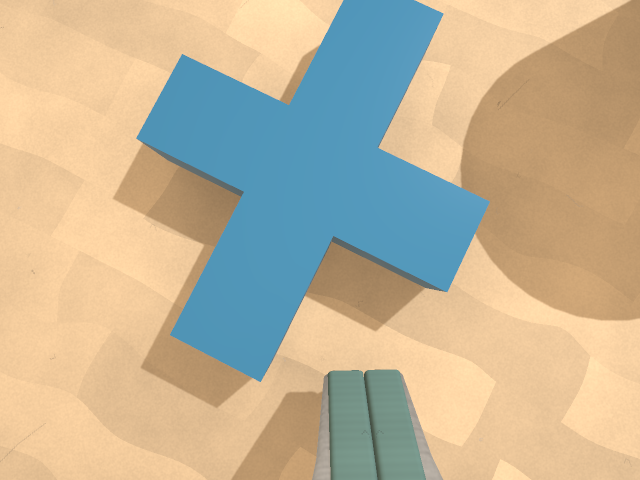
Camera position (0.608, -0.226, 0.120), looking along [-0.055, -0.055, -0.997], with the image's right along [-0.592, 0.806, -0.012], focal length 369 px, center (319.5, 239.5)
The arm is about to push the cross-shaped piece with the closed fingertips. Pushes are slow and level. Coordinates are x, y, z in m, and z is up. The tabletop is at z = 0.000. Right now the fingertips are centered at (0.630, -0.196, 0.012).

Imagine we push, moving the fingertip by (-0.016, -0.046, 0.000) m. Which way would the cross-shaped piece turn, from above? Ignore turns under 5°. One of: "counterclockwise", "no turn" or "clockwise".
clockwise

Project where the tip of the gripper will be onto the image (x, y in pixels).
(267, 253)

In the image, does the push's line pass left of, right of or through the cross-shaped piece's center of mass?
Left of it

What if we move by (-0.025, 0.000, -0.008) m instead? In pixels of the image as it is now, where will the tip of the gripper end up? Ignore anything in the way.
(407, 316)

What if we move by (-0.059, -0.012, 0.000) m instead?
(447, 202)
